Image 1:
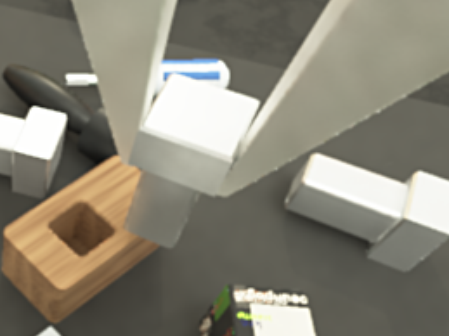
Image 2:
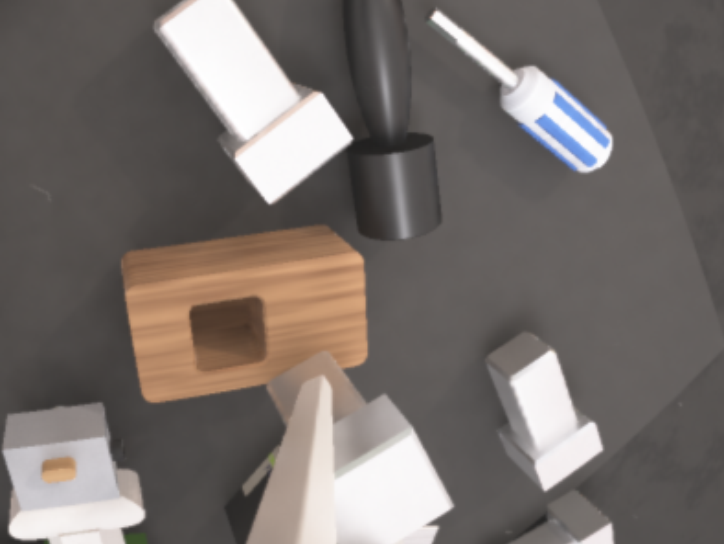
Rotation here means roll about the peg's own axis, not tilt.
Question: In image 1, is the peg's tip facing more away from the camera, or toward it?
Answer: away
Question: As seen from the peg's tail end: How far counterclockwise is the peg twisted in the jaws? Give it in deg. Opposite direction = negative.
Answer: -4
